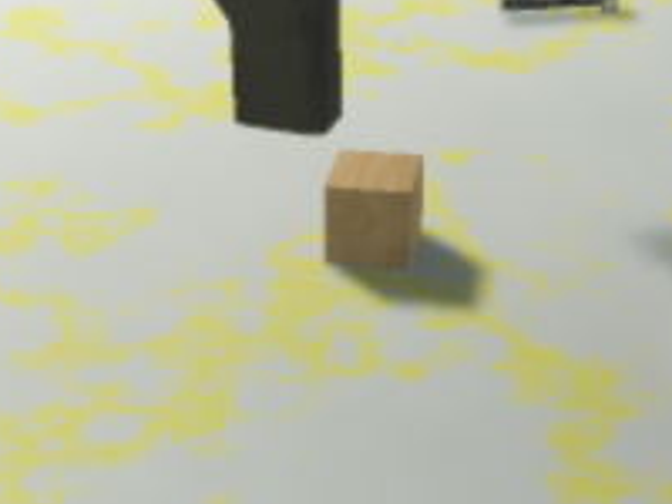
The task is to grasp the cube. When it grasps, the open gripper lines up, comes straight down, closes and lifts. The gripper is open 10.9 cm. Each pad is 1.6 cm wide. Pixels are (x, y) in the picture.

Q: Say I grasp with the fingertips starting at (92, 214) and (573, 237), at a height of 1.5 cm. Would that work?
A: No.
